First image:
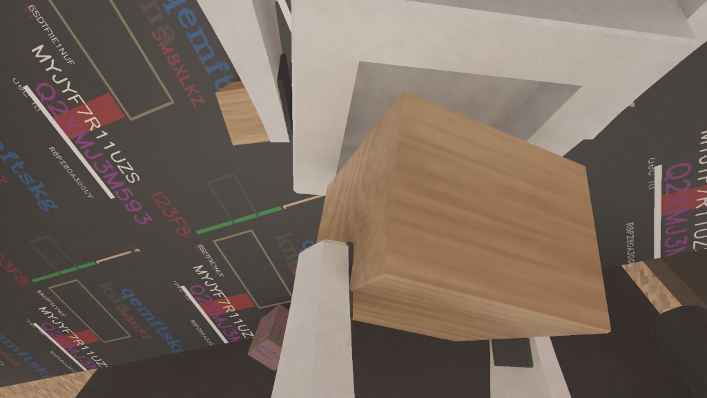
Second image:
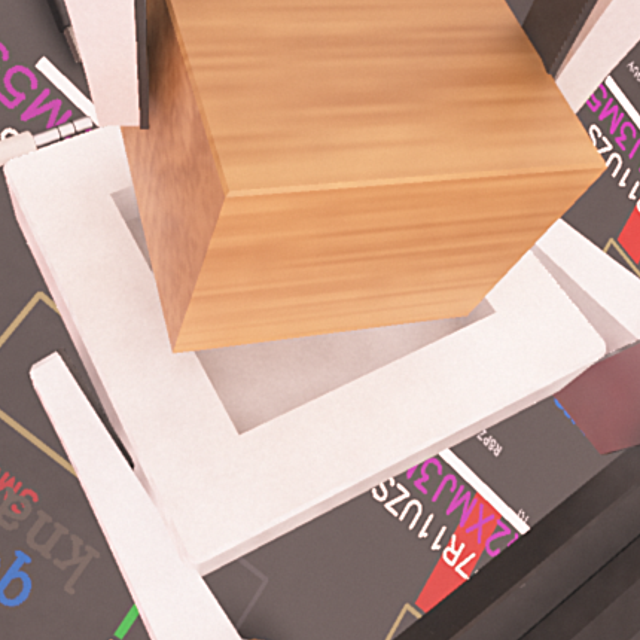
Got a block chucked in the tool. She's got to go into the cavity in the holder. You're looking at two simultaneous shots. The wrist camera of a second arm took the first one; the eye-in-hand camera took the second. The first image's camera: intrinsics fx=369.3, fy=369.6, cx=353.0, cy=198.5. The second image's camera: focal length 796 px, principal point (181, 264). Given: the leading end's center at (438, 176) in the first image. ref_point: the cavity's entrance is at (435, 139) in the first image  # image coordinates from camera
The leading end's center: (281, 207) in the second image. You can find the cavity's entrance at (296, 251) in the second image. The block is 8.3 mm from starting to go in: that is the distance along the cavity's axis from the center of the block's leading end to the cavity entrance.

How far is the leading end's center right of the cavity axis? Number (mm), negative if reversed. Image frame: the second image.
-4
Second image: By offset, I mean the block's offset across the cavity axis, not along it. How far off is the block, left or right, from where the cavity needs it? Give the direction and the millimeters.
4 mm left
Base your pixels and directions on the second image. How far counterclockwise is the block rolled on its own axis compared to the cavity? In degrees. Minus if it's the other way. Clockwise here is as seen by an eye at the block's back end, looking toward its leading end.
-14.0
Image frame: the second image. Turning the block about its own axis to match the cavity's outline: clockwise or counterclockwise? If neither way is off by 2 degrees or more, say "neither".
counterclockwise
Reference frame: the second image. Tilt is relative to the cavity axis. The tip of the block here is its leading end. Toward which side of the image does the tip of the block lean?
Left
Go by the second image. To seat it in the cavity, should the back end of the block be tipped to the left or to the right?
left
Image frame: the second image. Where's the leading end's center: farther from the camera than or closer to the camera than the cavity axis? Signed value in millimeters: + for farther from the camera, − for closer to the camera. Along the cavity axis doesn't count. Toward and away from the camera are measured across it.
+2
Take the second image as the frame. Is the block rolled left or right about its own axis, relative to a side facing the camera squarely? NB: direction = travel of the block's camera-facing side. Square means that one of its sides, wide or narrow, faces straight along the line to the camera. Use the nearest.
right
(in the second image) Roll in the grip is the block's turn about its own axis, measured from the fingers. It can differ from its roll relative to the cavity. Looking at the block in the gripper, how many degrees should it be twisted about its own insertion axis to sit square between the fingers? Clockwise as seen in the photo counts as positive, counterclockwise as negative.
10.6°
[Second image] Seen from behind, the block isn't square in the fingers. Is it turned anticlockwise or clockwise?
anticlockwise
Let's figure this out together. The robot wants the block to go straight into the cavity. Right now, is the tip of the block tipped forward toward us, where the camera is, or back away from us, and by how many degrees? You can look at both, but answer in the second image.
Forward toward us, 5.4 degrees.
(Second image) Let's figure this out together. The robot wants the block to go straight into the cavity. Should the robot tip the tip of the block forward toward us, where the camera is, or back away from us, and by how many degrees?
Back away from us, 5.4 degrees.
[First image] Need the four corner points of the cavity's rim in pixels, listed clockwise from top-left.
(359, 61), (582, 85), (480, 186), (335, 176)
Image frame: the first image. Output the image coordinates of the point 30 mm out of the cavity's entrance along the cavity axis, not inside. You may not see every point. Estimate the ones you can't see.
(447, 250)
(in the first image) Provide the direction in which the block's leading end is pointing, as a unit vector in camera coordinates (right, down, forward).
[0.14, -0.89, 0.44]
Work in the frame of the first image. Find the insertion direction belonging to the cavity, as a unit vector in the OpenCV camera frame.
[0.00, -0.91, 0.42]
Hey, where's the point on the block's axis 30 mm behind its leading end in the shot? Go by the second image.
(343, 69)
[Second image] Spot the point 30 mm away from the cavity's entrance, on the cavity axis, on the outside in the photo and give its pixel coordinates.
(332, 138)
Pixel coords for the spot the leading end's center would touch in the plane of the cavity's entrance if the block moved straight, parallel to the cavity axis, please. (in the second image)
(274, 234)
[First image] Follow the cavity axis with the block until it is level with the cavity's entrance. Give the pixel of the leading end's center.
(435, 149)
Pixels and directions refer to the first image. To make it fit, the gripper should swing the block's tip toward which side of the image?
Left
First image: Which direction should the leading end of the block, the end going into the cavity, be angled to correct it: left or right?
left
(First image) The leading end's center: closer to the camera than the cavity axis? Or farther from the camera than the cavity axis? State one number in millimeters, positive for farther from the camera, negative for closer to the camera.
+5
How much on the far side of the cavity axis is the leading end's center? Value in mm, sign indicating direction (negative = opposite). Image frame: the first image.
+5
